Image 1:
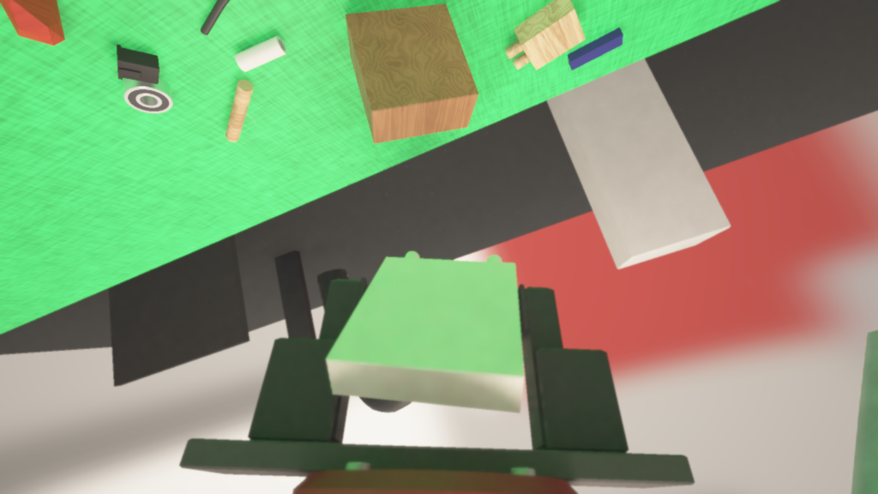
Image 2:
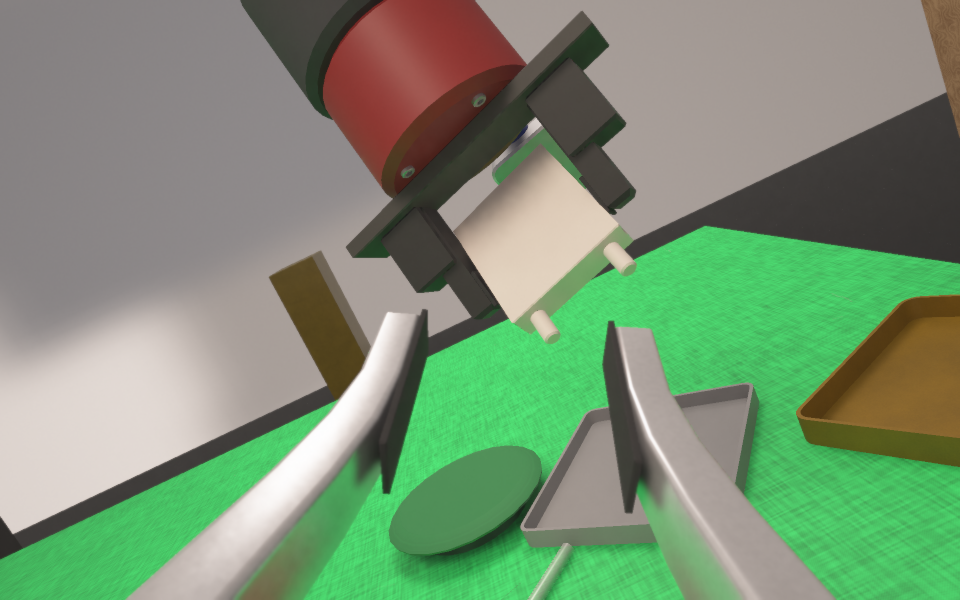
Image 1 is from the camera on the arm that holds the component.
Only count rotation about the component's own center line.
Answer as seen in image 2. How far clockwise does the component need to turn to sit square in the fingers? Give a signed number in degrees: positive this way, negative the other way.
-4

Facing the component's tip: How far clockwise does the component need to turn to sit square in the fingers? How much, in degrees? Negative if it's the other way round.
-4

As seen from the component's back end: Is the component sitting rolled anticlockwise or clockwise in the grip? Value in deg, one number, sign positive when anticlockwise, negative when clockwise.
4
